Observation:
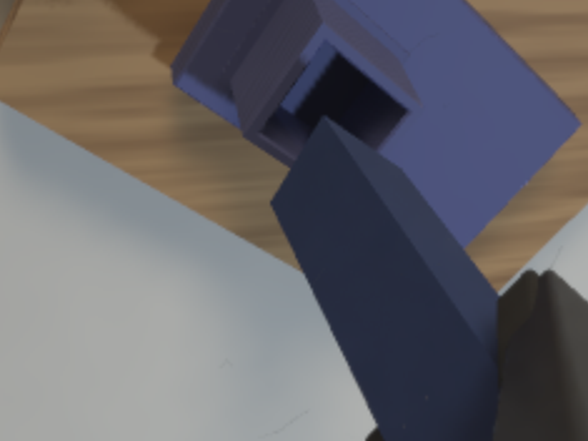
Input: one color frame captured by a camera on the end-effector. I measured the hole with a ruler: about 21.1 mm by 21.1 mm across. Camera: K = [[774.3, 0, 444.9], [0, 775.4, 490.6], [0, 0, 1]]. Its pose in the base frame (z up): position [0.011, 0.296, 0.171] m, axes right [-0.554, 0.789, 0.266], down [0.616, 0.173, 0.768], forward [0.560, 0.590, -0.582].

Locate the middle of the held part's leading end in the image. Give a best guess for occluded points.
[336, 185]

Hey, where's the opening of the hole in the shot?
[335, 123]

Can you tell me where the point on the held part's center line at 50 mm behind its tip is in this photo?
[428, 332]

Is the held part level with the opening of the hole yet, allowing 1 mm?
no

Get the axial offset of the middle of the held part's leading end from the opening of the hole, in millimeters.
16.2 mm

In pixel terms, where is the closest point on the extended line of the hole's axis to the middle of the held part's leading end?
[351, 166]

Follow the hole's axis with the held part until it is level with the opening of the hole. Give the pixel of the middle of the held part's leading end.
[321, 142]

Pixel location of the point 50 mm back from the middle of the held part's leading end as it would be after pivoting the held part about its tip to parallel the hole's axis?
[397, 364]

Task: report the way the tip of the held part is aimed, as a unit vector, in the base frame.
[0.13, -0.03, -0.99]

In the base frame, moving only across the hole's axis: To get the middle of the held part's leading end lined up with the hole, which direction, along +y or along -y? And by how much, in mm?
+y, 0.7 mm

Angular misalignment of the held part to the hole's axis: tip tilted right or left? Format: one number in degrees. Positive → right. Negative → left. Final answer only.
-7

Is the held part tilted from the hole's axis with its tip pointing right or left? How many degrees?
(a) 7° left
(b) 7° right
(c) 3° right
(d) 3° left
a

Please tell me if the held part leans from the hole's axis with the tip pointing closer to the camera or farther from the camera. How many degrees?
farther, 4°

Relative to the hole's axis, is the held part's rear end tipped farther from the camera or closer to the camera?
closer

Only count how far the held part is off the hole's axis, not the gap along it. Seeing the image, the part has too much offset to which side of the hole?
The left

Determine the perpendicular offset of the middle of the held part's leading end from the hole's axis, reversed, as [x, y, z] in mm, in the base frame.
[-4.7, 0.7, 0.0]

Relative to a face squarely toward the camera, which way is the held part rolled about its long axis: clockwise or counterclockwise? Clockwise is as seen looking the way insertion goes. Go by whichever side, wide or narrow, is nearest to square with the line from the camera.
counterclockwise

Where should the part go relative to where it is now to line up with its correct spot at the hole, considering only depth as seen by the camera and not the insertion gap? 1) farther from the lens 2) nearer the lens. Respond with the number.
2

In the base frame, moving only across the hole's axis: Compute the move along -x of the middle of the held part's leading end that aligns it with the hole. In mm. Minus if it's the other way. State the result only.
4.7
